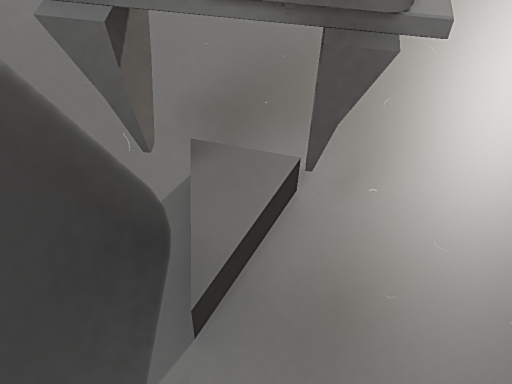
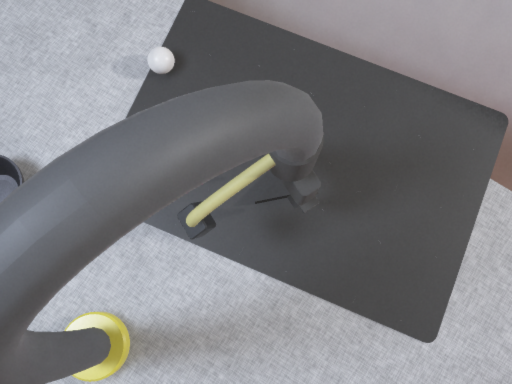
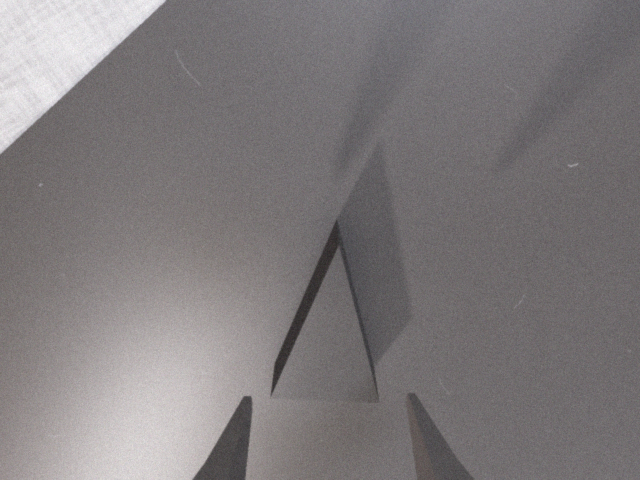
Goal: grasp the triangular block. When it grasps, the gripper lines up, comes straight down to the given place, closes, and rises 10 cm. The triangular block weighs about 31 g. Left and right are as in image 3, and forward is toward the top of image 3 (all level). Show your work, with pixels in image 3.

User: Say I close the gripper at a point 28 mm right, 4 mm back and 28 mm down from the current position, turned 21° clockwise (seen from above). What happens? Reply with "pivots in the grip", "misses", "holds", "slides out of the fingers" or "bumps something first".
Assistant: Open fingertips: [337, 333] and [457, 366]
Their height above the table: 15 mm
Way in: a finger hits the triangular block at [331, 343].
Answer: bumps something first
